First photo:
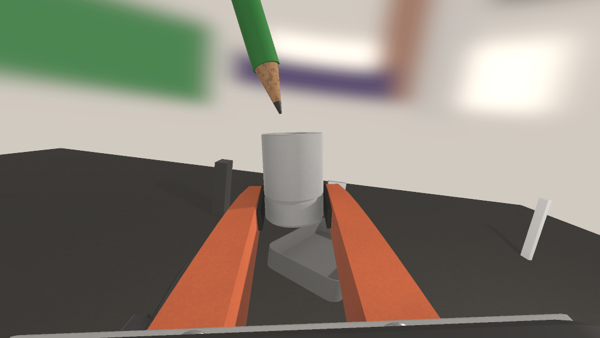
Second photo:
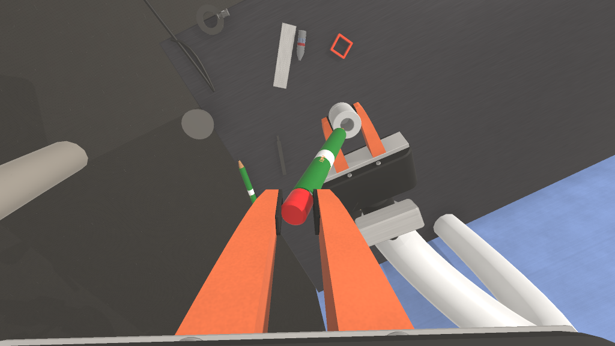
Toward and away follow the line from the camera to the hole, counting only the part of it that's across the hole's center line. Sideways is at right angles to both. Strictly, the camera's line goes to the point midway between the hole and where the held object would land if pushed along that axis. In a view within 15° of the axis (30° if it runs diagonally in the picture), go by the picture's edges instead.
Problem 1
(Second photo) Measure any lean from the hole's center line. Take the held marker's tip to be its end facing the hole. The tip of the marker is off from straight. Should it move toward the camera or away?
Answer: toward

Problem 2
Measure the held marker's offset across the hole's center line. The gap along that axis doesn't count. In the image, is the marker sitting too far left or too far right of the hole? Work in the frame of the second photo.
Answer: Left

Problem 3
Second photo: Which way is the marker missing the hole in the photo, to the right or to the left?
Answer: It's missing it to the left.

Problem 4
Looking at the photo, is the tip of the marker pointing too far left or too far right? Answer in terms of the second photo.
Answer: It's pointing too far right.
